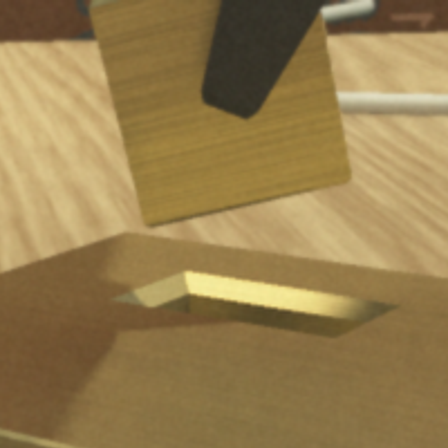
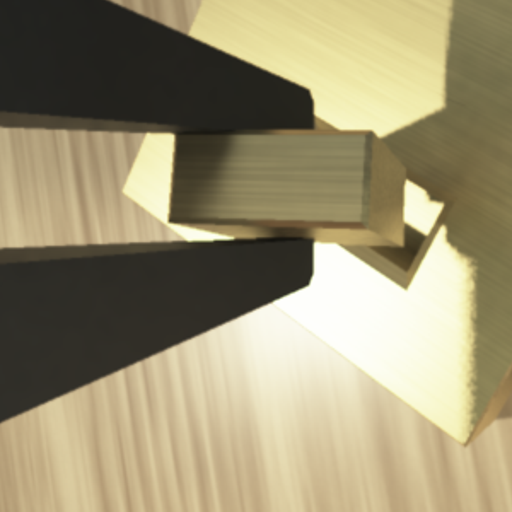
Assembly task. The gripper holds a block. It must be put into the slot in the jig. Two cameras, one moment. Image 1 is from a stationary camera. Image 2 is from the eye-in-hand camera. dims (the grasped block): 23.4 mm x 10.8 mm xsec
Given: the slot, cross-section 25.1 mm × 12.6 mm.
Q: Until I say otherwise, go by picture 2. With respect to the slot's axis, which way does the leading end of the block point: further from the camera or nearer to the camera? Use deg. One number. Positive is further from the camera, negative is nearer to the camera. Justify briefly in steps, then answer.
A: Leading end at (324, 206)
20 mm back along its center line: (282, 185)
If it were straight, that would be at (244, 209)
The difference has a component of 35.4 px nearer to the camera
At about 7.03 px/mm, that's 35.4 / 7.03 = 5.0 mm
Its back end leans asin(5.0 / 20) = 14° that way, so its leading end points further from the camera
So: 14

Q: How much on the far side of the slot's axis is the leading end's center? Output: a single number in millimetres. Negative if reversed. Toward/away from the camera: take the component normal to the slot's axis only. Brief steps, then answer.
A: Picture 2: leading end at (324, 206), slot at (356, 198)
Picture 1: leading end at (248, 191), slot at (254, 302)
Let g be the gap along the axis, d the offset away from picture 2's camera, and s the offset downward in picture 2
s ≈ 1.0 mm
In picture 2 it looks 4.5 mm out along the axis: 0.45 g + 0.89 d - 0.01 s = 4.5
In picture 1 it looks 12.5 mm out along the axis: 0.97 g + 0.01 d + 0.25 s = 12.5
Solving: g = 12.6 mm, d = -1.3 mm
So: -1.3

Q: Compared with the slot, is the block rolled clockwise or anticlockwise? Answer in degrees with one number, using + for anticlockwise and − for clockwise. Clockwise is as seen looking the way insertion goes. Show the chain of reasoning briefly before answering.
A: Across its leading end, its midline runs from (323, 239) to (326, 173)
Matched to the slot, that would run from (307, 234) to (341, 178)
So it's rolled about 29° anticlockwise
So: 29

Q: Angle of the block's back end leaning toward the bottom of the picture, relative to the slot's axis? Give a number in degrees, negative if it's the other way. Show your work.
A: Leading end at (324, 206)
20 mm back along its center line: (282, 185)
If it were straight, that would be at (244, 209)
The difference has a component of 23.0 px toward the top of the picture
At about 8.38 px/mm, that's 23.0 / 8.38 = 2.7 mm
Its back end leans asin(2.7 / 20) = 8° that way, so its leading end points toward the bottom of the picture
So: -8

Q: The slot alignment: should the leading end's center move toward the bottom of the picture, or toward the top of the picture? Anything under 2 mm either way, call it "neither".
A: neither

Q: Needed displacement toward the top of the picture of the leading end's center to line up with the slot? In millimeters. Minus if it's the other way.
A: 1.0
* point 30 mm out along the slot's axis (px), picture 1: (266, 35)
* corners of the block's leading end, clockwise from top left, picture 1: (155, 199), (342, 155), (346, 183), (152, 228)
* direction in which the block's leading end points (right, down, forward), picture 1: [0.28, 0.84, 0.47]
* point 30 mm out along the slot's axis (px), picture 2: (248, 201)
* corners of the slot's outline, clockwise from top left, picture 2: (313, 127), (439, 203), (402, 274), (281, 194)
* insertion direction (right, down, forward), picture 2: [0.46, 0.00, 0.89]
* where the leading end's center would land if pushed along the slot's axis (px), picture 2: (363, 204)
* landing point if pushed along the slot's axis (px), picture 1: (243, 300)

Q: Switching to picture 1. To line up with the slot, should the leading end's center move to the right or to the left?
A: right
